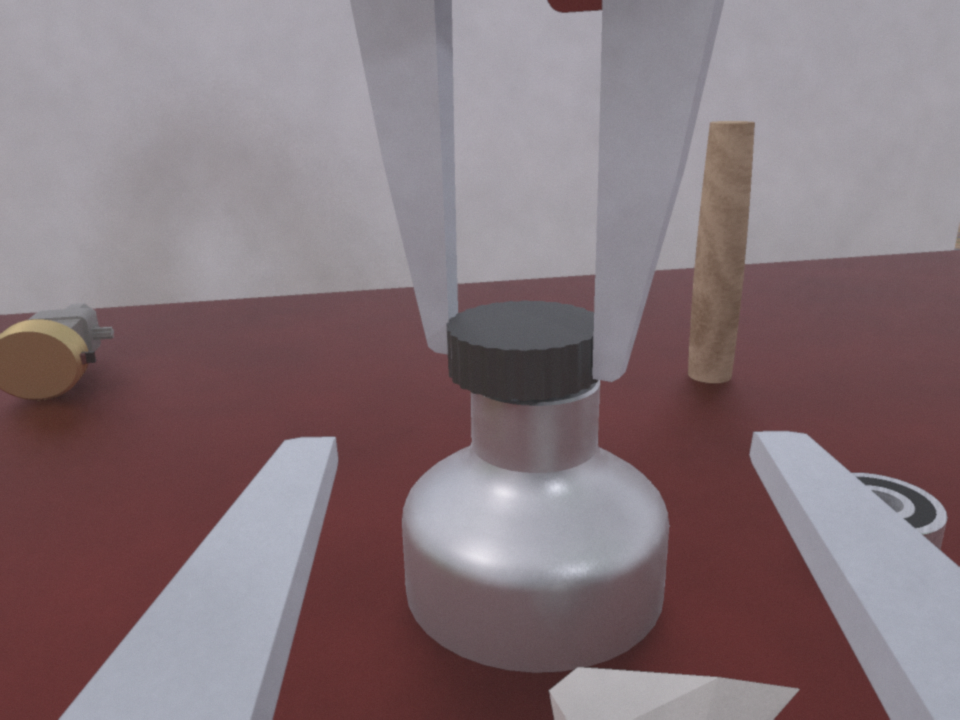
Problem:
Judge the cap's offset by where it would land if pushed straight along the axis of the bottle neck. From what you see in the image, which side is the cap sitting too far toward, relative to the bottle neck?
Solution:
The left
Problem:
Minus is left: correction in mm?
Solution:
3 mm
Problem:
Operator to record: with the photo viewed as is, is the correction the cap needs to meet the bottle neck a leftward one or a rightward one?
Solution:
Rightward
